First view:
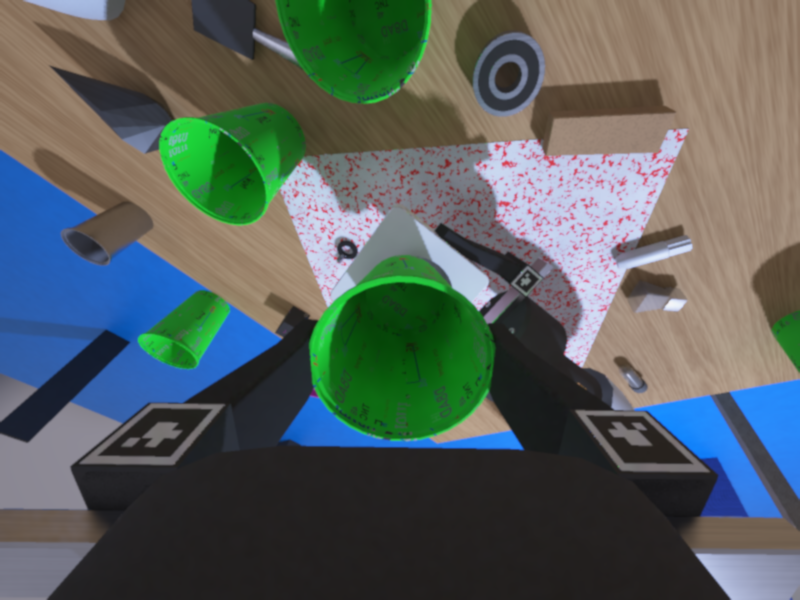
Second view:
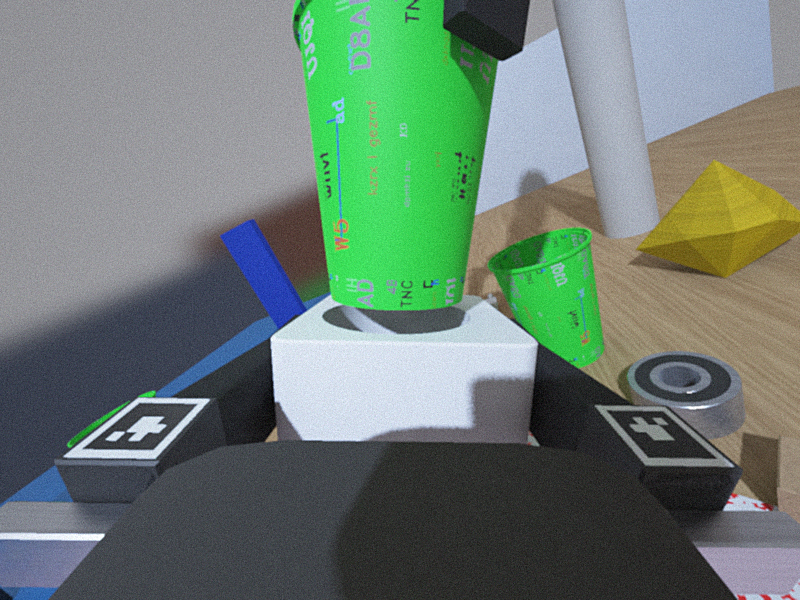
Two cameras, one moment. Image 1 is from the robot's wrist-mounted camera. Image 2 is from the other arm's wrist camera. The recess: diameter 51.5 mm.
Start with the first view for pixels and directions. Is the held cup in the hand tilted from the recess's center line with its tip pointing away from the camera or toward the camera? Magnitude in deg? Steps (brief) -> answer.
If it were straight, the held cup would be seen about 18° from end-on
It's seen about 18° from end-on
Its tail end leans 18 - 18 = 0°
Answer: 0°

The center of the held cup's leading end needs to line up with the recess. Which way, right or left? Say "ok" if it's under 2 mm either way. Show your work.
Tip at x=404, y=294, recess at x=412, y=297
Gap along the axis ≈ 5.1 mm
Pushed straight in, it lands at x=404, y=291
Its miss has a component of 7.9 px left
Scale that way ≈ 1.61 px/mm
Offset = 7.9 / 1.61 = 4.9 mm
Answer: right

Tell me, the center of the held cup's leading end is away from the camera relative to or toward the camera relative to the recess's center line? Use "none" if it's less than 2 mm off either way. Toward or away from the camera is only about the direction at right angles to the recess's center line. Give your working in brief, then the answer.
The first view: tip at x=404, y=294, recess at x=412, y=297
The second view: tip at x=397, y=296, recess at x=397, y=313
Let g be the gap along the axis, d the offset away from the first view's camera, and s the offset to the right in the first view
s ≈ -4.9 mm
In the first view it looks -2.1 mm out along the axis: 0.32 g + 0.95 d + 0.04 s = -2.1
In the second view it looks 6.3 mm out along the axis: 0.97 g - 0.14 d - 0.18 s = 6.3
Solving: g = 5.1 mm, d = -3.7 mm
Answer: toward

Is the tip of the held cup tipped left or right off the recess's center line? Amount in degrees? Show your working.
Tip at x=404, y=294
50 mm back along its center line: x=403, y=328
If it were straight, that would be at x=403, y=328
The difference has a component of 0.0 px left
At about 2.22 px/mm, that's 0.0 / 2.22 = 0.0 mm
Its tail end leans asin(0.0 / 50) = 0° that way
Answer: 0°
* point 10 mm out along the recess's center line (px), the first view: x=412, y=302
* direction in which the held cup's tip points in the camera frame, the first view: [-0.01, -0.33, 0.94]
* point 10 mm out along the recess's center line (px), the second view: x=397, y=285
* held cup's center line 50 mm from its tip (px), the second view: x=399, y=152
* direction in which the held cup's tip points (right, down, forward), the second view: [-0.02, 0.98, 0.18]
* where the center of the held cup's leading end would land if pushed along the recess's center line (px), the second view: x=397, y=309
